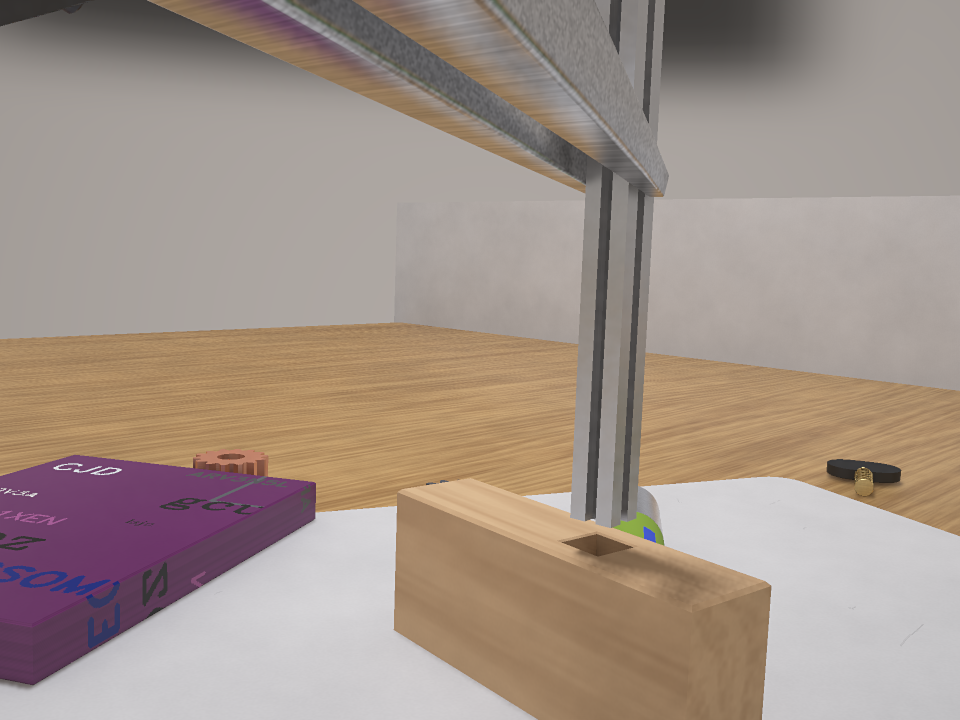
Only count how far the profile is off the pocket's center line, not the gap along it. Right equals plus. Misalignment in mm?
1 mm

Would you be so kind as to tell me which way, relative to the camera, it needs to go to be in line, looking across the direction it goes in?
Away from the camera

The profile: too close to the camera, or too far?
Too close

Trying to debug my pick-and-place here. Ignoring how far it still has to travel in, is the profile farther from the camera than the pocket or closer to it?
Closer
